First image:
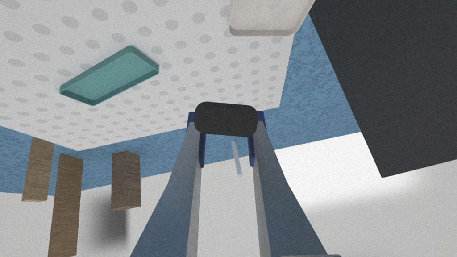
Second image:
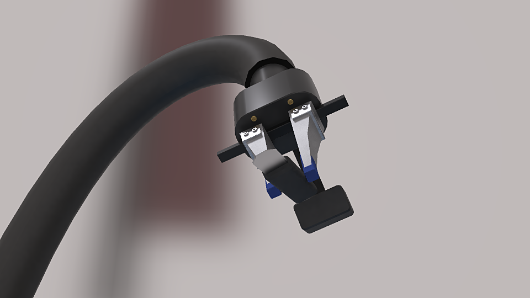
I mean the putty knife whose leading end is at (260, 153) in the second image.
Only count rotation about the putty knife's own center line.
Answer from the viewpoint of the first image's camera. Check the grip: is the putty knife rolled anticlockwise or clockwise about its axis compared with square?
Clockwise

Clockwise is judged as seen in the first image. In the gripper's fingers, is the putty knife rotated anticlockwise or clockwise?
Clockwise

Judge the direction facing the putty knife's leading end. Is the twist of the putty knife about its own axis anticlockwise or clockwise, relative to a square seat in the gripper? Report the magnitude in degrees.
Anticlockwise, 5.9°

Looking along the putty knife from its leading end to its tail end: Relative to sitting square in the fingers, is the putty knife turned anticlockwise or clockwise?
Anticlockwise
